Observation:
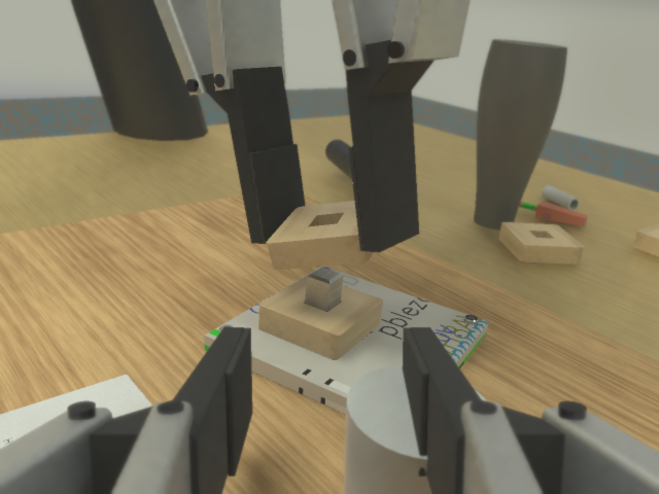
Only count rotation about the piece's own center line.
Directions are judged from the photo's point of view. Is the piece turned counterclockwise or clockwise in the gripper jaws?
Counterclockwise
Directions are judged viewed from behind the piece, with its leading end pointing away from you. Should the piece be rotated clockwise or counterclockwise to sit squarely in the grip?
Clockwise
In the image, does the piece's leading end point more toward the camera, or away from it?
Away
